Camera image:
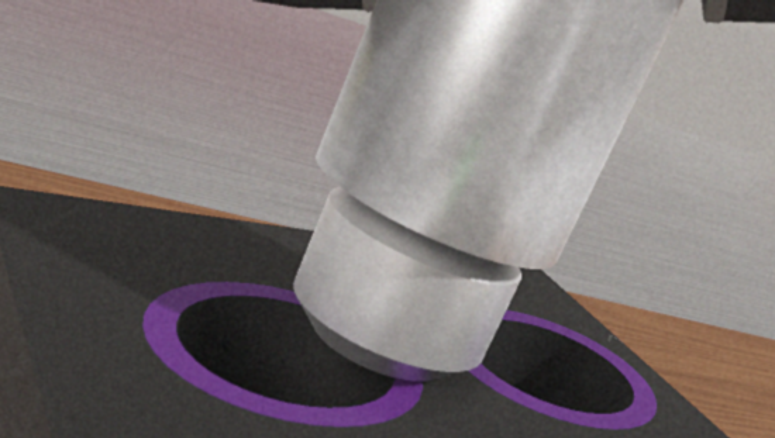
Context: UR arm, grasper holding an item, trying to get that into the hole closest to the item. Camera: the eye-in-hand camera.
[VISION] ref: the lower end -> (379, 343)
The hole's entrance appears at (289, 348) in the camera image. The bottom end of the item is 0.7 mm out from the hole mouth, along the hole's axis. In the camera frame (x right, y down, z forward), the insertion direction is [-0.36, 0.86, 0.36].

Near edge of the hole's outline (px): (268, 398)
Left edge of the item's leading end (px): (313, 317)
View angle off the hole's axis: 63 deg
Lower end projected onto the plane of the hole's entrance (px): (377, 350)
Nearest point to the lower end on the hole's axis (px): (292, 340)
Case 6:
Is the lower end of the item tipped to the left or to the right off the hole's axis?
Left
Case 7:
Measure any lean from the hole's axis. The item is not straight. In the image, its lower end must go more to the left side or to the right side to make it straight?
right
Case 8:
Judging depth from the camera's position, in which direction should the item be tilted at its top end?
Toward the camera's position
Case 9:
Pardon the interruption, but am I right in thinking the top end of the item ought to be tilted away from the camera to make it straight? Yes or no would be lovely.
No
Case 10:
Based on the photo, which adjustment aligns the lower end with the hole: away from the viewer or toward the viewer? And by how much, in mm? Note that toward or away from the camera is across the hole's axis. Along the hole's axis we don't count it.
Toward, 4.7 mm
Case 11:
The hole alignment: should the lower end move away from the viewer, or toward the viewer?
Toward
